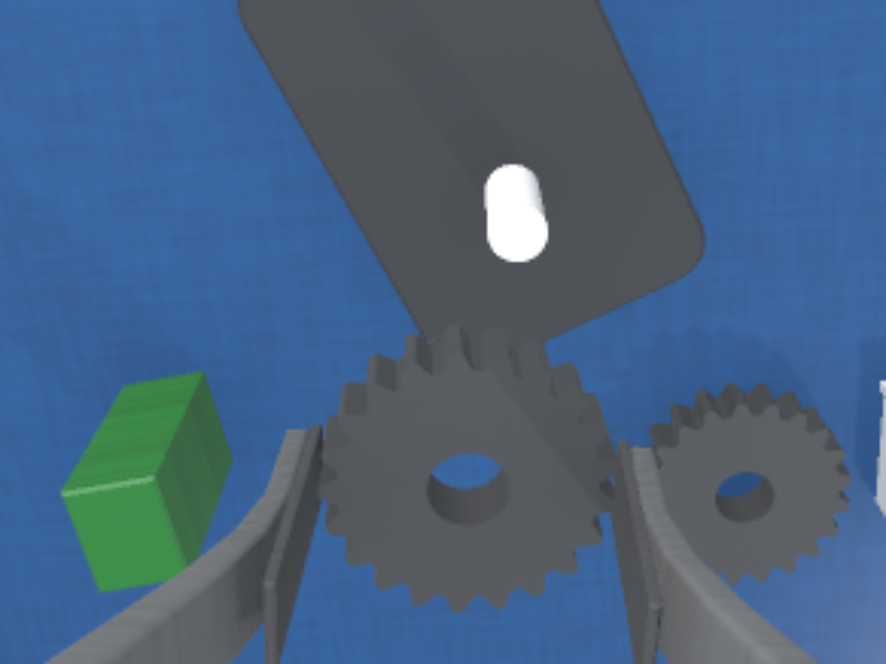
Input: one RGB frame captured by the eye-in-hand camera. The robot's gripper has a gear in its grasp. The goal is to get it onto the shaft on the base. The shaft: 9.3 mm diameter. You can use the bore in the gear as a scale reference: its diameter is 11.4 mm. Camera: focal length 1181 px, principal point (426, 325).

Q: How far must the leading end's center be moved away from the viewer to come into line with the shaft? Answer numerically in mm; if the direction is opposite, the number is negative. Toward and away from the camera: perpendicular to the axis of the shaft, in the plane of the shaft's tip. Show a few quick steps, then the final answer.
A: Leading end at (465, 454), shaft at (517, 233)
Gap along the axis ≈ 26.0 mm
Pushed straight on, it lands at (465, 375)
Its miss has a component of 138.4 px away from the viewer
Scale that way ≈ 5.82 px/mm
Offset = 138.4 / 5.82 = 23.8 mm
So: -23.8

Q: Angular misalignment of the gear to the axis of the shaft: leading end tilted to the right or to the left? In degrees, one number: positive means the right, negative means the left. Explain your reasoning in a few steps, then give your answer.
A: Leading end at (465, 454)
10 mm back along its center line: (468, 492)
If it were straight, that would be at (465, 491)
The difference has a component of 3.2 px to the right
At about 7.41 px/mm, that's 3.2 / 7.41 = 0.4 mm
Its back end leans asin(0.4 / 10) = 2° that way, so its leading end points to the left
So: -2
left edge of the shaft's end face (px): (487, 235)
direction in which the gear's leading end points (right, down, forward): [-0.01, -0.41, 0.91]
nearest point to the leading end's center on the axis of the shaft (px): (525, 296)
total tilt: 3 deg
